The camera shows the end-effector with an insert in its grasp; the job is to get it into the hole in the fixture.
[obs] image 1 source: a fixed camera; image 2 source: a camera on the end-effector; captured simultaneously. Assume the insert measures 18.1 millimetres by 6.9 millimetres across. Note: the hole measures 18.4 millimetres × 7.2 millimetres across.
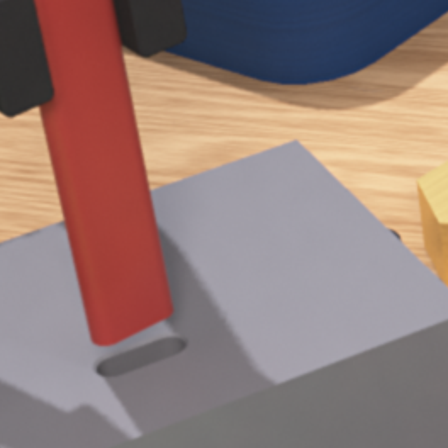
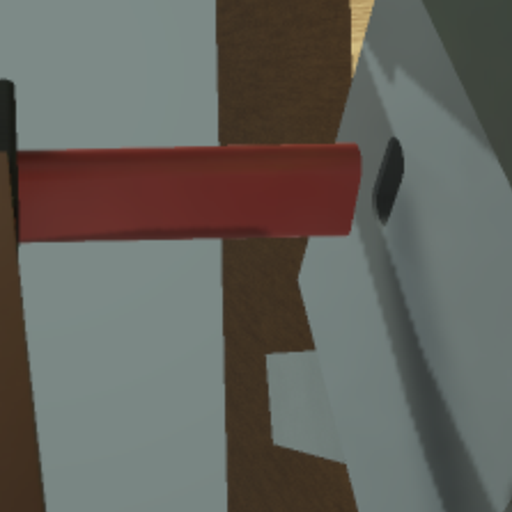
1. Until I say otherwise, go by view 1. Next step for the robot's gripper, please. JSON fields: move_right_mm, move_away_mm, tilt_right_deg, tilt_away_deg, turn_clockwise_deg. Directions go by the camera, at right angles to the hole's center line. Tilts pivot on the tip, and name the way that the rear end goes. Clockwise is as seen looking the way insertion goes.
{"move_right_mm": 0.3, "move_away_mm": -1.2, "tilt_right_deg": 0, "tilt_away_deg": 0, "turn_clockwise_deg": 11}
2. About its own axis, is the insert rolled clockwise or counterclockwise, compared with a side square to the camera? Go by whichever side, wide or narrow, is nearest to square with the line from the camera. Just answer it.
counterclockwise
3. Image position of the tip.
(132, 323)
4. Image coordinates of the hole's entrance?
(140, 354)
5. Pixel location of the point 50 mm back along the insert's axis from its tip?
(85, 99)
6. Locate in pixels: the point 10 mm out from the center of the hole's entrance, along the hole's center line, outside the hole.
(131, 312)
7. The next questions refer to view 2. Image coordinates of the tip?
(350, 190)
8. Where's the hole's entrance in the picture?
(387, 183)
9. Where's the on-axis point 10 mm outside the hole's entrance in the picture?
(328, 185)
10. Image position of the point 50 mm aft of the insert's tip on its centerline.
(56, 196)
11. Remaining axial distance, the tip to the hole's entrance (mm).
6.6 mm
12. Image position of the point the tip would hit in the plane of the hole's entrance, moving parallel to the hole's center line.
(389, 189)
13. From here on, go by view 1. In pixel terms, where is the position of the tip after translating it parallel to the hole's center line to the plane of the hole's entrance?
(138, 351)
